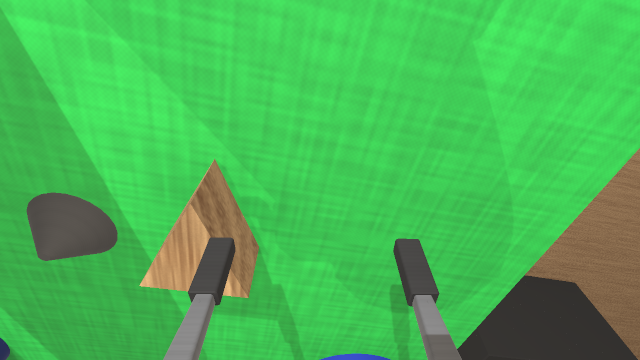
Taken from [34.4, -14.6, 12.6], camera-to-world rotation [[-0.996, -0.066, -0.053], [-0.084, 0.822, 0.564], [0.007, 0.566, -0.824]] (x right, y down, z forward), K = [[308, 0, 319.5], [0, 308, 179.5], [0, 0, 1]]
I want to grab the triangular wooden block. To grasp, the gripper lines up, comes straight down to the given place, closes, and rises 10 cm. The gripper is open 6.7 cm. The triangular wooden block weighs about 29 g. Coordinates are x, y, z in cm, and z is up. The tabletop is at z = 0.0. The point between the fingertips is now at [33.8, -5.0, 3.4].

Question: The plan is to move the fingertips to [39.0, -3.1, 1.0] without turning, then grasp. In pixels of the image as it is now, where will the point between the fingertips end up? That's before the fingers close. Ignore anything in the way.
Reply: [210, 229]

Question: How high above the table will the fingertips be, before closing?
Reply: 1.0 cm

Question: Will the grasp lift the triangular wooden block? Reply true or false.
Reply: true
